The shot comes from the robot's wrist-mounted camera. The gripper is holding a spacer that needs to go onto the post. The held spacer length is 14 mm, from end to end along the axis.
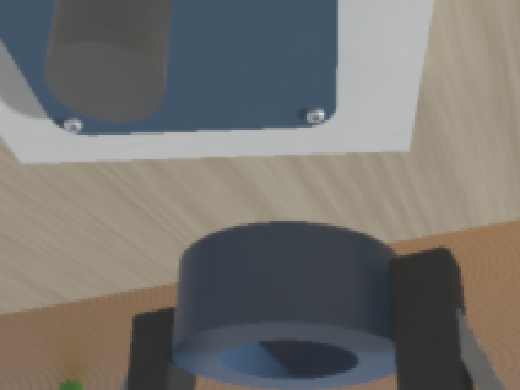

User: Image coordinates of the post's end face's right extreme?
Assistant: (164, 91)

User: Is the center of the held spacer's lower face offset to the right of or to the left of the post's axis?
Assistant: right

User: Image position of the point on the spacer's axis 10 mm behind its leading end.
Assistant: (289, 334)

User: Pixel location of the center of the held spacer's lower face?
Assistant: (290, 272)

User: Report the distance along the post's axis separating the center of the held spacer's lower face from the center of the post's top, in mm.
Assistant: 22 mm

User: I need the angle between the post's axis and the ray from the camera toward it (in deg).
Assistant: 51°

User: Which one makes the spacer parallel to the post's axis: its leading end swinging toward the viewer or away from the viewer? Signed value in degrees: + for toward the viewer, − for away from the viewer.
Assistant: -2

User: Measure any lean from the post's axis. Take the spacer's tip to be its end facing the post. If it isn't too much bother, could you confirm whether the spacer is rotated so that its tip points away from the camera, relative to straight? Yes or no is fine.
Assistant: No

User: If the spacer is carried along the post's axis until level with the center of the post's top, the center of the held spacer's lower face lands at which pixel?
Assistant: (291, 152)

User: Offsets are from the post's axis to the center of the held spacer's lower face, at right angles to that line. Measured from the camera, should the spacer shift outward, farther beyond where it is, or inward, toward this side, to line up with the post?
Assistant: Inward

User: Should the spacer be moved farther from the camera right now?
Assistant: No

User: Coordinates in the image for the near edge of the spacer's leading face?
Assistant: (311, 220)

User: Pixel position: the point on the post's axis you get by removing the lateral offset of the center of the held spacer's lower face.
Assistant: (86, 218)

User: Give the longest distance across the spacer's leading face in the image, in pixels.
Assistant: 224 px

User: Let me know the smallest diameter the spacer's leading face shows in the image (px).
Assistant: 91 px

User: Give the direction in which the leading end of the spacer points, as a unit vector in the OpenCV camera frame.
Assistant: [0.02, -0.94, 0.35]
